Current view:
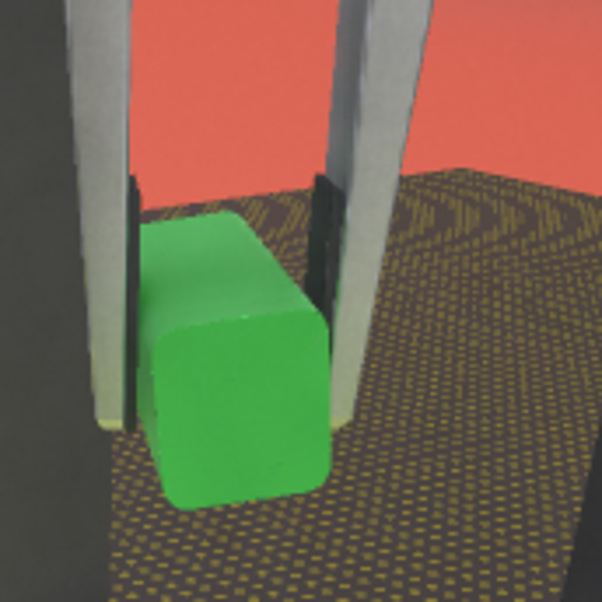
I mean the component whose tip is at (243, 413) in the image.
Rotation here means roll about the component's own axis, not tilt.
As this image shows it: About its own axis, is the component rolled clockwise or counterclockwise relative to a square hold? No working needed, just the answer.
counterclockwise
